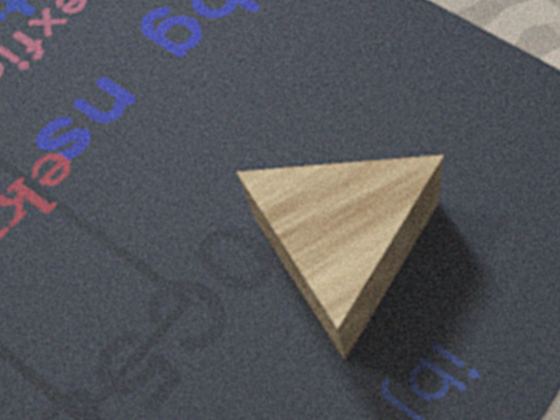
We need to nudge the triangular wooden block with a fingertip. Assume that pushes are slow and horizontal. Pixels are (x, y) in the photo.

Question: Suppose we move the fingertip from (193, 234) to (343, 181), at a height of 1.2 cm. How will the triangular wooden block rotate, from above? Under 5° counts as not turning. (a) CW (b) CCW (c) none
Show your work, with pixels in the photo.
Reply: In the photo, it goes mostly right.
The center of mass is at (343, 236).
The push's line passes above the center of mass.
Pushing right, above the center of mass, turns it clockwise.
Answer: a
